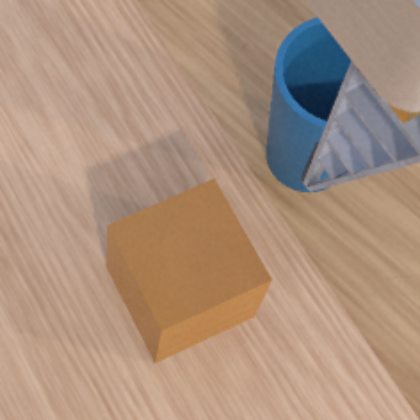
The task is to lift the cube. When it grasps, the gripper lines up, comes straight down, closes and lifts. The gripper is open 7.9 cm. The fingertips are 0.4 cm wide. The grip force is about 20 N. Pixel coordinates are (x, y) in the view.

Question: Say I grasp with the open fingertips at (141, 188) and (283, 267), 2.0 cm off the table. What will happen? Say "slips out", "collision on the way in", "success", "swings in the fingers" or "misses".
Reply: slips out
